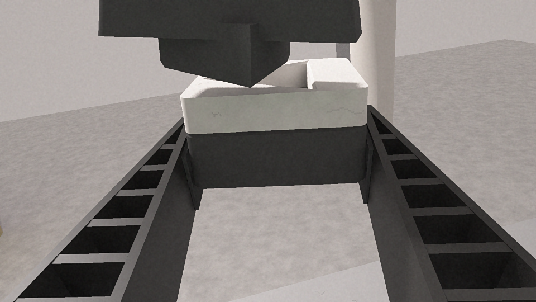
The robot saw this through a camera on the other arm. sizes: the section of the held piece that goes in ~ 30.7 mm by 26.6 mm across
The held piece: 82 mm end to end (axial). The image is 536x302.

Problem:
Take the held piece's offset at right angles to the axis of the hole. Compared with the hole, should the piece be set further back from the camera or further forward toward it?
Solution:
Further back

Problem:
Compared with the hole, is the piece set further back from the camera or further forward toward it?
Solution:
Further forward

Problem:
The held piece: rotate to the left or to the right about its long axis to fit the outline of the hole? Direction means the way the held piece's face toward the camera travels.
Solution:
Right

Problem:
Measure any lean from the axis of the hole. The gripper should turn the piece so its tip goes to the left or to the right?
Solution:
So the tip goes to the right.

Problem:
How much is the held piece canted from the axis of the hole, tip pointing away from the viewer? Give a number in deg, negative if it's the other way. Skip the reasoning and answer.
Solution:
-1.3

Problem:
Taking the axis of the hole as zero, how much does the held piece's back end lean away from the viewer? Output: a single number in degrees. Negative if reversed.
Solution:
1.3
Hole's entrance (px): (274, 74)
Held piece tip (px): (234, 71)
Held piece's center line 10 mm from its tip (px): (232, 22)
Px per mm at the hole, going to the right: 3.7
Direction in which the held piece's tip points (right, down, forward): [0.00, 0.93, 0.37]
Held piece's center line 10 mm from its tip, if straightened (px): (229, 22)
